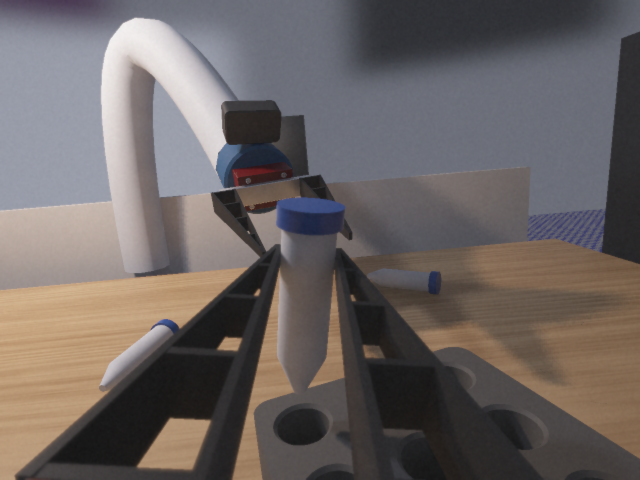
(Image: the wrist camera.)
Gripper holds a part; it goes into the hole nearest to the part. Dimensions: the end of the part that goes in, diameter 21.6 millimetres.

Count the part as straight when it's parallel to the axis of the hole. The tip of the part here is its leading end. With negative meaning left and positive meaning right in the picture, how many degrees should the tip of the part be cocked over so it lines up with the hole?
7.8°
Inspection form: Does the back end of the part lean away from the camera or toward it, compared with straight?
The back end leans 6.2° toward the camera.
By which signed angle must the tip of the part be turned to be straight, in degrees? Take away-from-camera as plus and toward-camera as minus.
-6.2°
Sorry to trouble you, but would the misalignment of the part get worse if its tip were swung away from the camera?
Yes
